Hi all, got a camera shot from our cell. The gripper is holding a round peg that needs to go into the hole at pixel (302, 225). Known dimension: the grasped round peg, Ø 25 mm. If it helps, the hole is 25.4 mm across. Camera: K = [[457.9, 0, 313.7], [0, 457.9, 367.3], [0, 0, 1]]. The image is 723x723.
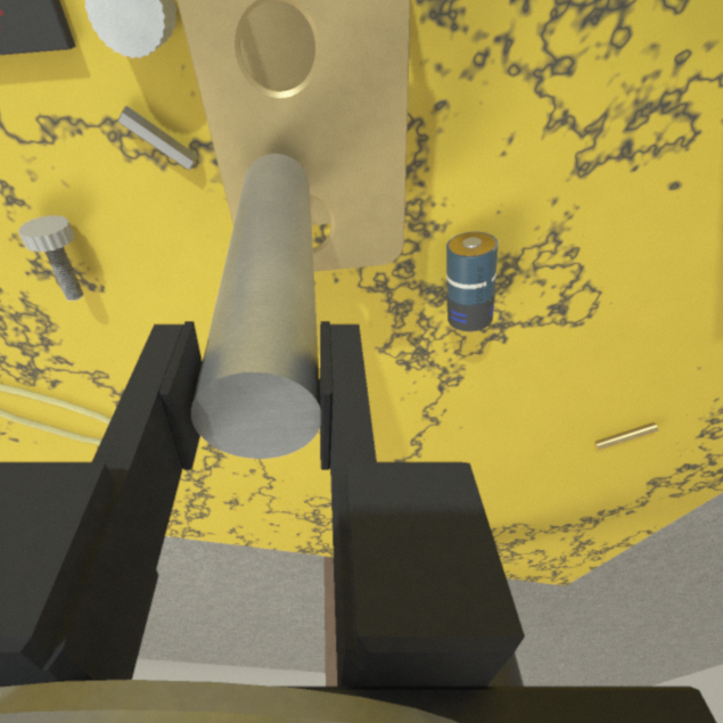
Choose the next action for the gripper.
Move the round peg 11.4 mm right and 19.0 mm away from the camera. Then guide it straight in.
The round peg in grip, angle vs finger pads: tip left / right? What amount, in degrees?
left, 2°
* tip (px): [276, 188]
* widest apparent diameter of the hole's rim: 59 px
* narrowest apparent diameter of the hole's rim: 55 px
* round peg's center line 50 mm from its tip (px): [271, 252]
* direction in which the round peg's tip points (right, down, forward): [-0.03, -0.67, 0.74]
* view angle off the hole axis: 27°
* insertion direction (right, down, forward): [0.00, -0.69, 0.72]
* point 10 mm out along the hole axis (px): [301, 237]
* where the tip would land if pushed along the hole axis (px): [278, 177]
